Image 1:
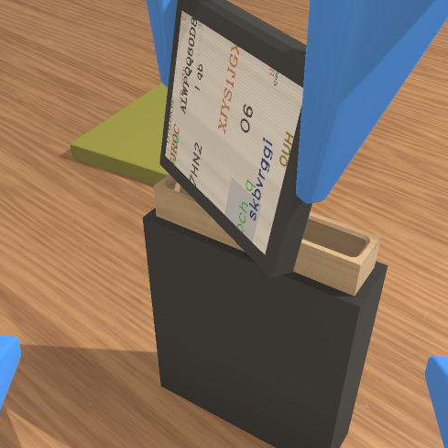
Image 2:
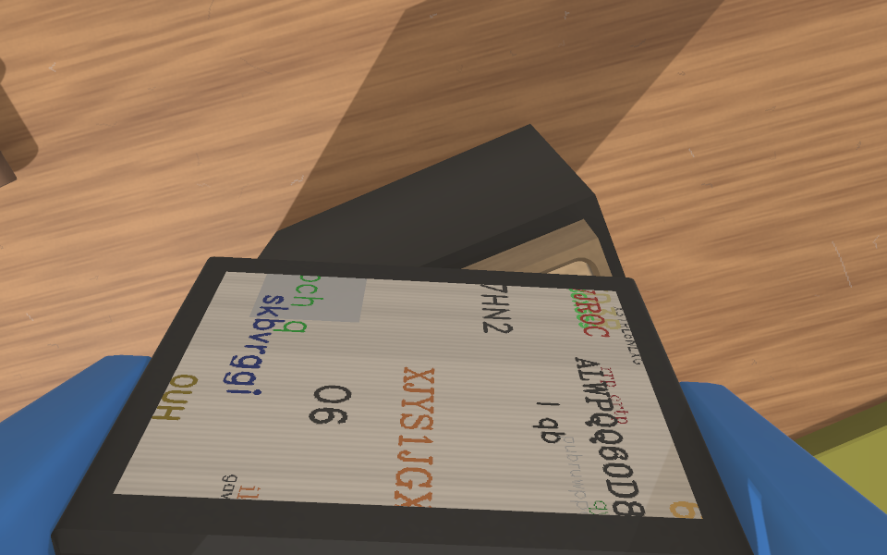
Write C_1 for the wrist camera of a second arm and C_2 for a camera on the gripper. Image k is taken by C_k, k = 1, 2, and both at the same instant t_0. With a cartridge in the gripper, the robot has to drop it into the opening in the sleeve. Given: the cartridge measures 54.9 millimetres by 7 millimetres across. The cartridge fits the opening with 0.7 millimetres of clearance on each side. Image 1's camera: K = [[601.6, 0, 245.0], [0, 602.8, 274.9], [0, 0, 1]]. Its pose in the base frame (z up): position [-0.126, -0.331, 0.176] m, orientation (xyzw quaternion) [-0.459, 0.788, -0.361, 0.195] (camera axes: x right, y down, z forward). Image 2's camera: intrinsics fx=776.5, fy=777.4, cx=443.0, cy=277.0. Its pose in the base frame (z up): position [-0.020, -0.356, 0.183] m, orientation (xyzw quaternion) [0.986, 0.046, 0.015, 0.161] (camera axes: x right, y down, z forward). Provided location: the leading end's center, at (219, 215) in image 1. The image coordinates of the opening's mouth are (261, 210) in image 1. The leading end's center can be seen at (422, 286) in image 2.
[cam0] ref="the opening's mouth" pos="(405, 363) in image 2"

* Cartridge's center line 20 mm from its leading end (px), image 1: (232, 142)
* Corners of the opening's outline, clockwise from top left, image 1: (164, 184), (182, 170), (369, 238), (355, 257)
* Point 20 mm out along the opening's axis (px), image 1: (265, 141)
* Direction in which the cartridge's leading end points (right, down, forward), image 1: [-0.18, 0.79, 0.58]
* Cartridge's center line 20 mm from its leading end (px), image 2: (417, 377)
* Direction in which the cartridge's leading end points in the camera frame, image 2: [0.00, -0.49, 0.87]
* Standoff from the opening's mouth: 1.5 mm
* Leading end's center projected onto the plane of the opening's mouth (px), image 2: (422, 282)
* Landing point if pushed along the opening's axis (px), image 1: (219, 220)

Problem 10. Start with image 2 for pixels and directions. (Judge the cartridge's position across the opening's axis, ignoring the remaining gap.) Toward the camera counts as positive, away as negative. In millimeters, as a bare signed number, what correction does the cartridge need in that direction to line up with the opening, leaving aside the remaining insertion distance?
-11.9

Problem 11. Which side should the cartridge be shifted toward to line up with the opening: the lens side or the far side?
the far side

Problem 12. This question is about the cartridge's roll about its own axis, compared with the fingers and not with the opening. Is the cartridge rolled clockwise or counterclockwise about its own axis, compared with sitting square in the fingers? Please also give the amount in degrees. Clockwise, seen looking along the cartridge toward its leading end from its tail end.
0.0 deg

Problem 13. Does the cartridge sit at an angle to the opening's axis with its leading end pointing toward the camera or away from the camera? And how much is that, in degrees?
10.5 deg toward

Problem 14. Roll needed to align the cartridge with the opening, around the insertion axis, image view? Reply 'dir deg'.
ccw 26.2

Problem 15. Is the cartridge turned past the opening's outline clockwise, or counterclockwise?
clockwise

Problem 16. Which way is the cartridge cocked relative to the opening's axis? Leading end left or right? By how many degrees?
0.3 deg right
